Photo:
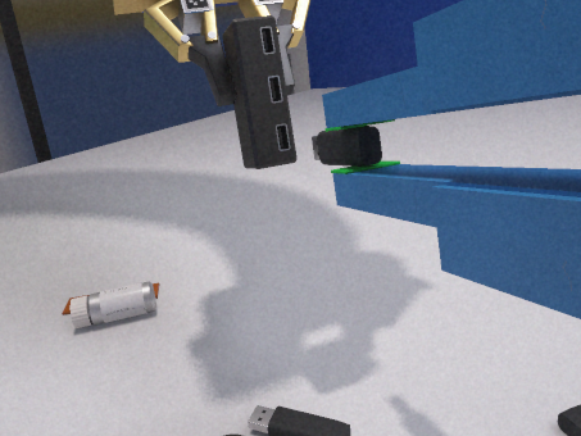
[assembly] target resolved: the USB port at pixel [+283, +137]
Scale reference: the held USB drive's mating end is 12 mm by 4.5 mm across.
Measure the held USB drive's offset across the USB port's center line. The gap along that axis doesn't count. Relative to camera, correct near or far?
Near

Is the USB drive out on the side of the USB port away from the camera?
Yes

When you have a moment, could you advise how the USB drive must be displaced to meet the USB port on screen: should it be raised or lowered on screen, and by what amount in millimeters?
Raised, 7.4 mm

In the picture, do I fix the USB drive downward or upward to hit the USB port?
Fix it upward in the picture.

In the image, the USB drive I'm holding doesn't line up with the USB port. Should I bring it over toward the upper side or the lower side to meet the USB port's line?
upper
